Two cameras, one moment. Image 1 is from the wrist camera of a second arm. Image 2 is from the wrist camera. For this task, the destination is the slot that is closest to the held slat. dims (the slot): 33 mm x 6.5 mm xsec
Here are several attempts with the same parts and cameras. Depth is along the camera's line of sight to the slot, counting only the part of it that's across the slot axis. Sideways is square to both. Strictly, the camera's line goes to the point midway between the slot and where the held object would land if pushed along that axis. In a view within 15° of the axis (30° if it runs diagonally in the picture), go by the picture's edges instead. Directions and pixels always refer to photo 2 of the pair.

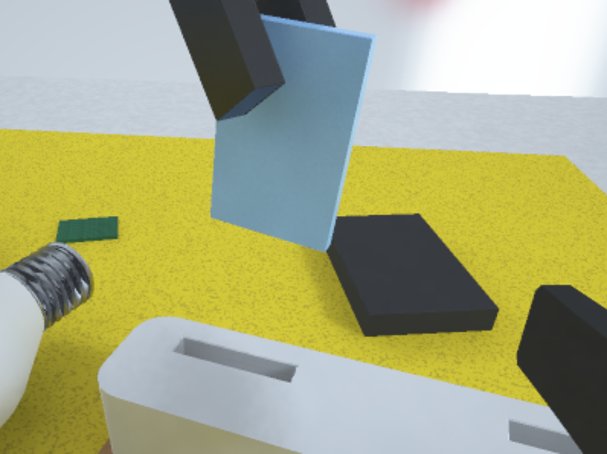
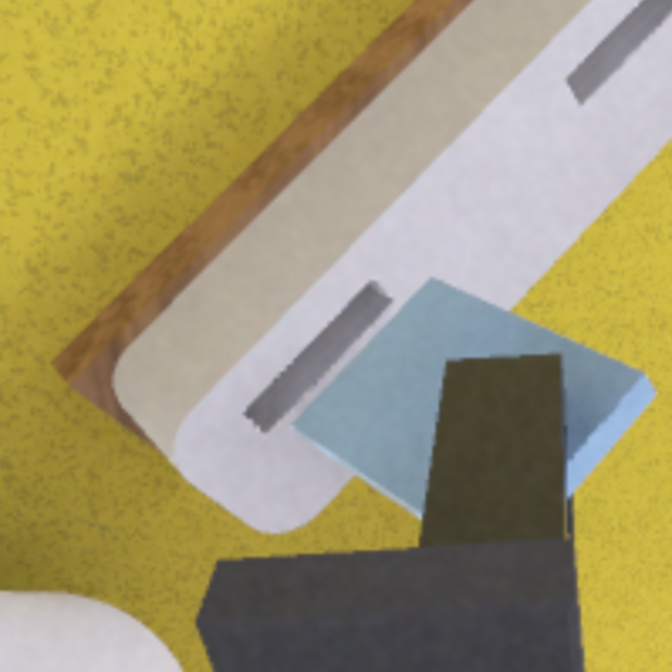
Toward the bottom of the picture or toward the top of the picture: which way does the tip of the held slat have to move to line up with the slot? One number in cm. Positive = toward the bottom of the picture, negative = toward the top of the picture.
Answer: 0.49
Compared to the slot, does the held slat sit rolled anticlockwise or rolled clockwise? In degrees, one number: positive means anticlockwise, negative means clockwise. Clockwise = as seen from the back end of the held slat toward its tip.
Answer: -4
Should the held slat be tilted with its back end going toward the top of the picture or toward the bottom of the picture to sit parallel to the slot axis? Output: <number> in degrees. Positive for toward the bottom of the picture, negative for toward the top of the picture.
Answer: 5

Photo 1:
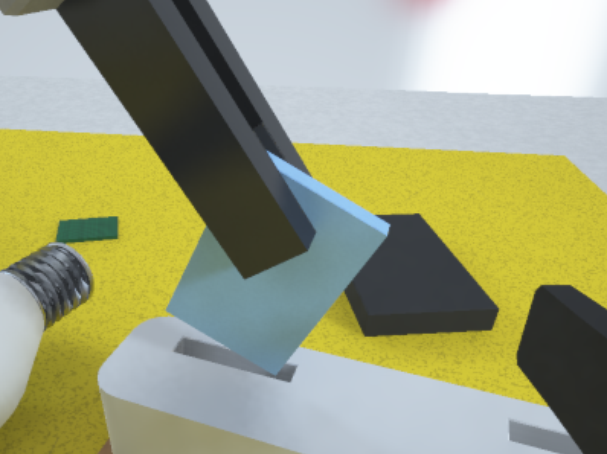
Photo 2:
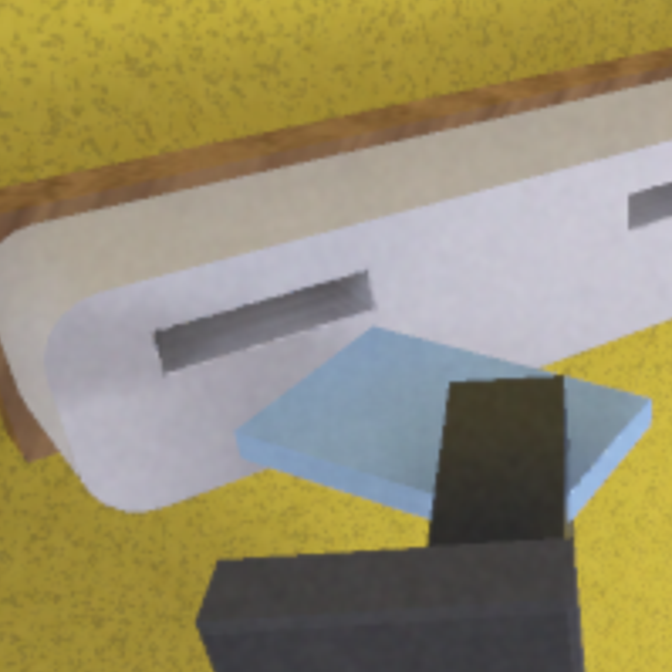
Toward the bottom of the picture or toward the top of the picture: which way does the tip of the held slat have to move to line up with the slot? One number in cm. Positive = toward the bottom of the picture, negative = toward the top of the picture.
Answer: -0.38
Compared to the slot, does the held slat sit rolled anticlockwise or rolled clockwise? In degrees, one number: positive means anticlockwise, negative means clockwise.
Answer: 3
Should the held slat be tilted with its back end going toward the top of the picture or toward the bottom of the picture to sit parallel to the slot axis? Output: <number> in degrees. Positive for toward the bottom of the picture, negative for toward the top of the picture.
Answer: 20

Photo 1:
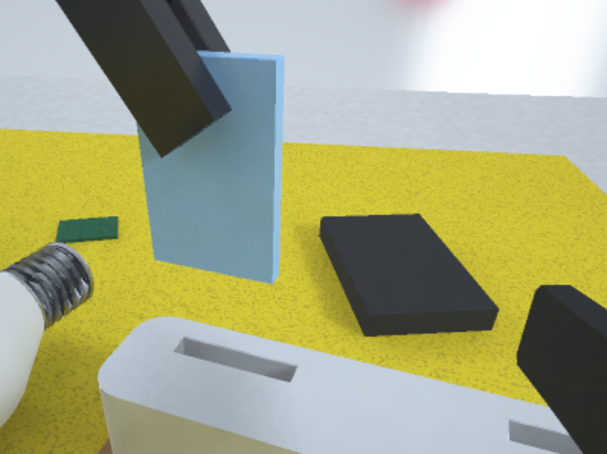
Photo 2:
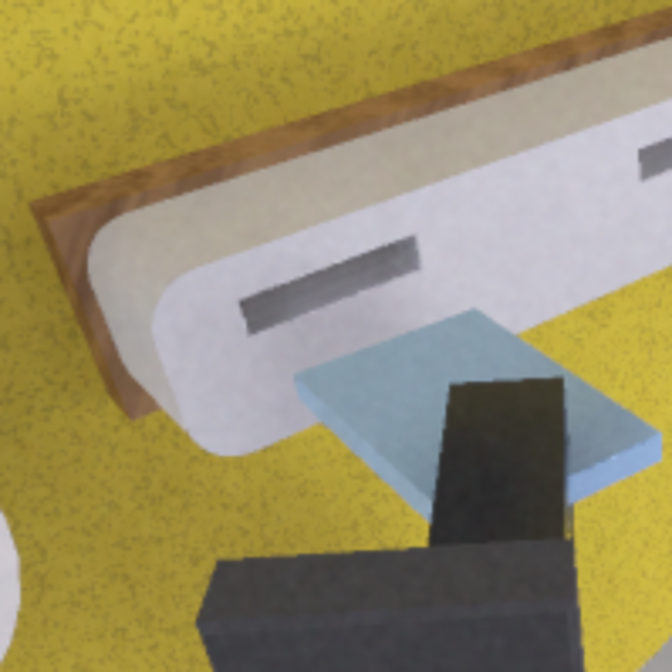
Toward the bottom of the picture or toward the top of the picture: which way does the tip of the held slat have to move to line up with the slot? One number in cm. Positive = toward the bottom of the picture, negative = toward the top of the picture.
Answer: -0.39
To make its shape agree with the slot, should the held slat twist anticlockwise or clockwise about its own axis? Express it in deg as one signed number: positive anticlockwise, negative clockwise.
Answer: 2
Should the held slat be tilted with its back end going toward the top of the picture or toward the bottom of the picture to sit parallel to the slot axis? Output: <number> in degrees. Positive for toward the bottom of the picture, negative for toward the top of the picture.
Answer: -1

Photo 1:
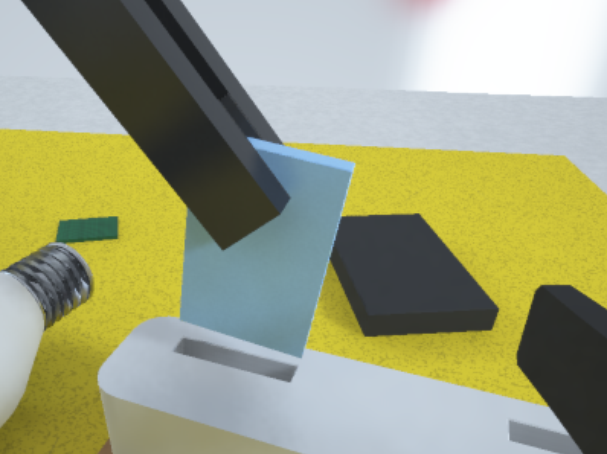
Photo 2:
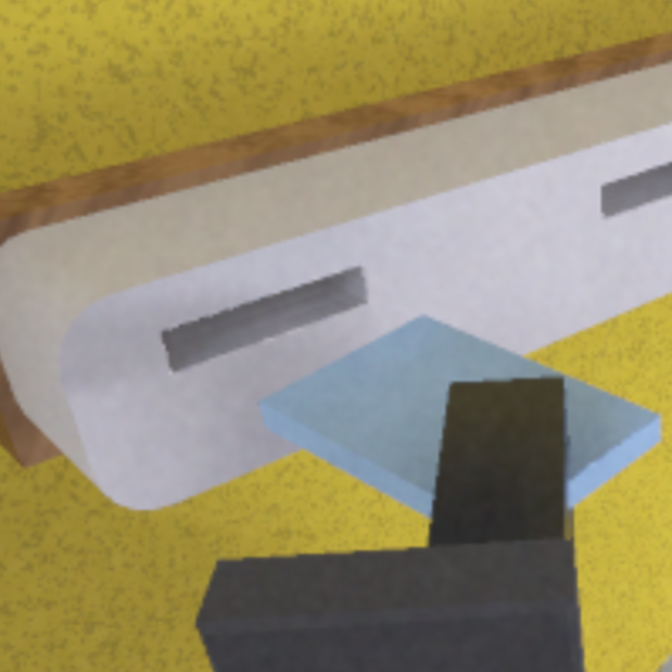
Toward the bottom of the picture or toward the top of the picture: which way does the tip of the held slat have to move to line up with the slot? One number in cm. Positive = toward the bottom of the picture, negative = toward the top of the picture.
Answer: -0.02
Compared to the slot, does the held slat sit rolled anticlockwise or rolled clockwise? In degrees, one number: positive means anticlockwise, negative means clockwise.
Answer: 3
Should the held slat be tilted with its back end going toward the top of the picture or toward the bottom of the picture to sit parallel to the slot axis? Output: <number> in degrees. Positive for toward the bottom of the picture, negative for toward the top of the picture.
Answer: 5

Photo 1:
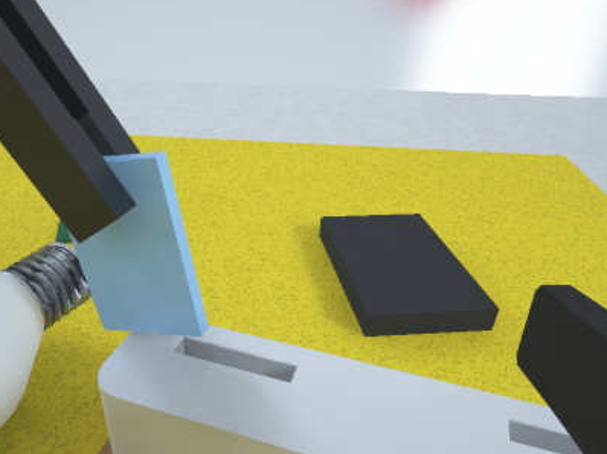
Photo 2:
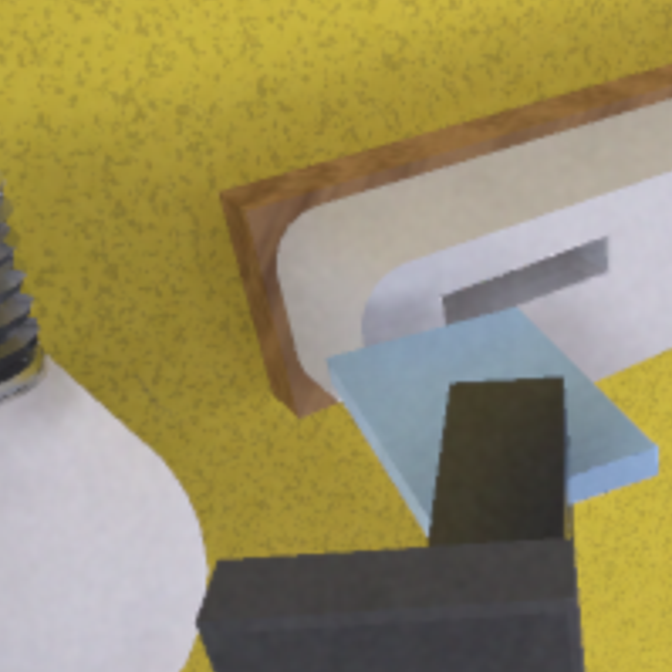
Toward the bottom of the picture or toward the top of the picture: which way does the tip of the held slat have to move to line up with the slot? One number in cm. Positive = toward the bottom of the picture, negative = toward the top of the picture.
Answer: -1.71
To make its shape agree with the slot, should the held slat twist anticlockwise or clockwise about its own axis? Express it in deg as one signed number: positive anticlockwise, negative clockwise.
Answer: 0
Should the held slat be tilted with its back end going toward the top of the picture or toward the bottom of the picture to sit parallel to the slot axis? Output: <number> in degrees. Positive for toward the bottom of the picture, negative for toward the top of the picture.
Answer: -8

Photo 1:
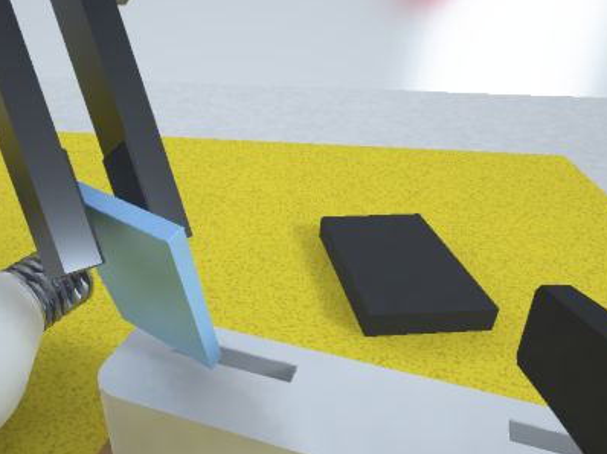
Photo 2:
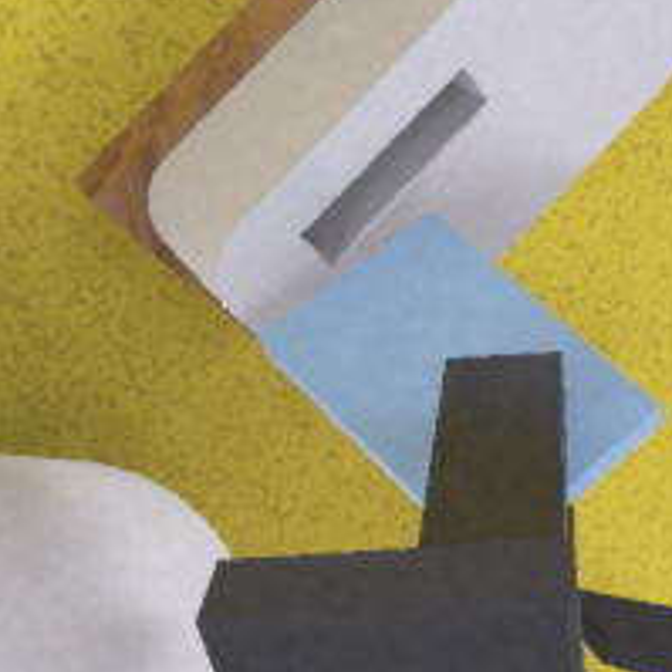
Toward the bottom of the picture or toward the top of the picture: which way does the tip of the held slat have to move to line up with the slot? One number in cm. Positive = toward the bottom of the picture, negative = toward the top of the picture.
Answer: -1.69
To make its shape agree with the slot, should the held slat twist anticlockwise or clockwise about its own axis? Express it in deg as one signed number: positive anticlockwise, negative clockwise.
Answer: 15
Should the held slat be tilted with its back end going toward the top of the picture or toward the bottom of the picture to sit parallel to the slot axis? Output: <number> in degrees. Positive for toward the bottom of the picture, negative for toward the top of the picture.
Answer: -3
